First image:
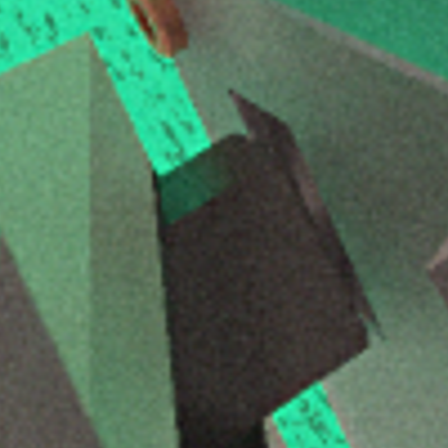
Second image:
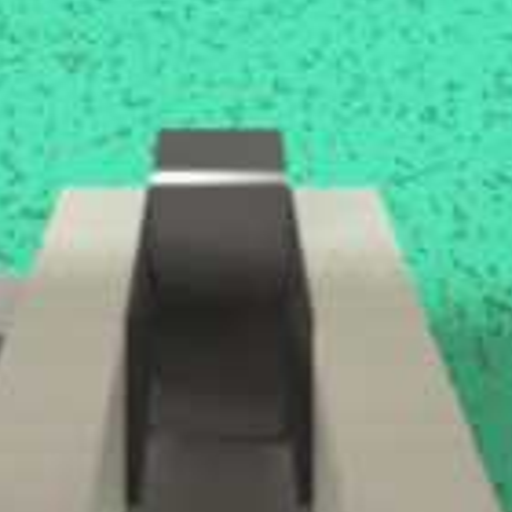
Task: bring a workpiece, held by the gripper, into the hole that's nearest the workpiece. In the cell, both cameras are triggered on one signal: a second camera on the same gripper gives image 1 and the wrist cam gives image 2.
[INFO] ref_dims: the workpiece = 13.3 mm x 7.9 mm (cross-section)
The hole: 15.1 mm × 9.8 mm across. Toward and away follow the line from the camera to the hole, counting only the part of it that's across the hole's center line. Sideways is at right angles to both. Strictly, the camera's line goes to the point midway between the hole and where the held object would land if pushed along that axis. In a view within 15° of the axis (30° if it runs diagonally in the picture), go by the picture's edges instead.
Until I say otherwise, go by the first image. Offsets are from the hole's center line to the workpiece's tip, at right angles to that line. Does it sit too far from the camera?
No.
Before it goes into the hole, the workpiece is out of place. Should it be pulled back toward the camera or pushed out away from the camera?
Pushed out
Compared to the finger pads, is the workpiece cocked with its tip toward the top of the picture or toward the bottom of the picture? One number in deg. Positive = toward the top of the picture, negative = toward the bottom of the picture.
0
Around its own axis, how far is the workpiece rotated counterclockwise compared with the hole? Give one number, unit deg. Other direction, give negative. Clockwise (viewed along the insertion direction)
4
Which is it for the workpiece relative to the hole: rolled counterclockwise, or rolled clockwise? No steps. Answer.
counterclockwise
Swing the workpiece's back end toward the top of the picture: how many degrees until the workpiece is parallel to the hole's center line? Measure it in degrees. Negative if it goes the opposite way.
0
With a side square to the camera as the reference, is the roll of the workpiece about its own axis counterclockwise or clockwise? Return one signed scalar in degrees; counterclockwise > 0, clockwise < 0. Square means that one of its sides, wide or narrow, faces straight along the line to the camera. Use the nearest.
-23
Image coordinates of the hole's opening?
(304, 211)
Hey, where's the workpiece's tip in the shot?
(305, 231)
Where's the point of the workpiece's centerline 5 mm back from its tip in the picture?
(241, 273)
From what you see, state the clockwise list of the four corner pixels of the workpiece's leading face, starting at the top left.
(245, 135), (285, 157), (369, 334), (324, 302)
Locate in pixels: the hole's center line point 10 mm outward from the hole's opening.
(177, 293)
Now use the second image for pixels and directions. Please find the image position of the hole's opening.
(221, 398)
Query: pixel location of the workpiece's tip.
(219, 407)
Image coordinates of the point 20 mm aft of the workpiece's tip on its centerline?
(219, 260)
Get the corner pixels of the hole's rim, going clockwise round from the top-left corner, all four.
(159, 358), (289, 365), (288, 441), (148, 433)
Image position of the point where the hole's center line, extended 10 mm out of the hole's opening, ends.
(221, 327)
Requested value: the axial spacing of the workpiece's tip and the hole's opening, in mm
1
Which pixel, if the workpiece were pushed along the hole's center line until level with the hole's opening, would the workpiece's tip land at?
(219, 415)
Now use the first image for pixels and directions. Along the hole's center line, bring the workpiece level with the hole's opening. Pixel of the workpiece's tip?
(319, 222)
